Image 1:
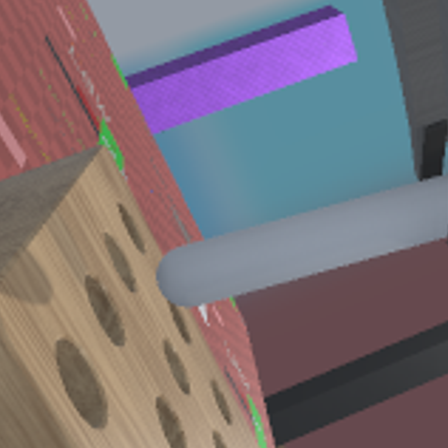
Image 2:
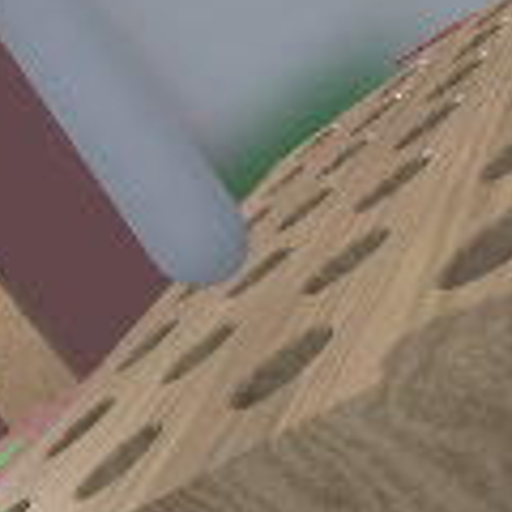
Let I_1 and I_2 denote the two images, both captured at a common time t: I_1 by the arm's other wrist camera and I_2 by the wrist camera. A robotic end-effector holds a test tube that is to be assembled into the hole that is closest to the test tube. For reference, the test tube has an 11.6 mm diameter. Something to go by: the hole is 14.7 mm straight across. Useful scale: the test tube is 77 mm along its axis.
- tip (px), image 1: (158, 284)
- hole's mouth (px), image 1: (105, 309)
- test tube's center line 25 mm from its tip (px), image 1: (289, 249)
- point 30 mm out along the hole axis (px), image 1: (254, 251)
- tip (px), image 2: (227, 279)
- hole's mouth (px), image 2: (281, 366)
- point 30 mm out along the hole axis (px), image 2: (107, 165)
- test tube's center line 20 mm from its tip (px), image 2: (125, 134)
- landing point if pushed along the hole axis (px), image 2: (298, 360)
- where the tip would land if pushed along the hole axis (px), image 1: (99, 308)
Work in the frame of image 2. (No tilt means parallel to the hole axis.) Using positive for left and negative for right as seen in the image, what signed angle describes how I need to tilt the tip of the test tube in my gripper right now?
-6.4°
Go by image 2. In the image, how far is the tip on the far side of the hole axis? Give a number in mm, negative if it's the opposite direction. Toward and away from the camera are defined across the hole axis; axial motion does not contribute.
-3.3
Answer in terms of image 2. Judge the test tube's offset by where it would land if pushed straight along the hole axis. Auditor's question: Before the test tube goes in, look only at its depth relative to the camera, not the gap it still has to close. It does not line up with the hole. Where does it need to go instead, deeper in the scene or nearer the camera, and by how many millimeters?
Deeper in the scene, 3.3 mm
